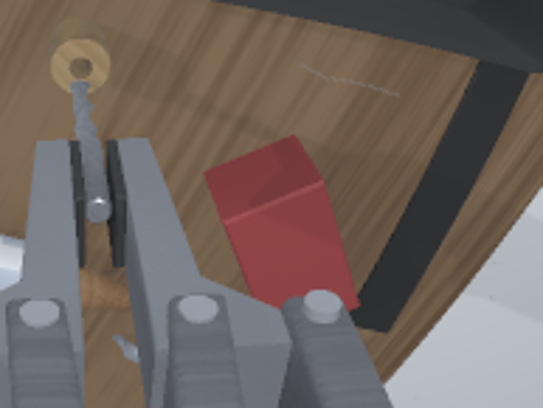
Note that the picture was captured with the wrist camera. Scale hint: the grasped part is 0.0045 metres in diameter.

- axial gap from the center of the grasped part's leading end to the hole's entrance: 2.1 mm
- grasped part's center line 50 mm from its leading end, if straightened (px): (95, 201)
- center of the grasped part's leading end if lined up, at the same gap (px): (81, 71)
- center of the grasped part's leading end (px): (80, 84)
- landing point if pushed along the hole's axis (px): (80, 81)
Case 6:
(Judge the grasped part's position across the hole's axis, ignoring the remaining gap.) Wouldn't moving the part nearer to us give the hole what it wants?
Yes
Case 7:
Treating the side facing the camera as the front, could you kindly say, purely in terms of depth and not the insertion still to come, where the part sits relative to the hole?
Behind it
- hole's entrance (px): (80, 68)
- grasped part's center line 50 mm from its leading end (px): (96, 202)
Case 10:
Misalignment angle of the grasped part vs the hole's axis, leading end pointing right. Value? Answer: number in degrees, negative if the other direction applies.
0
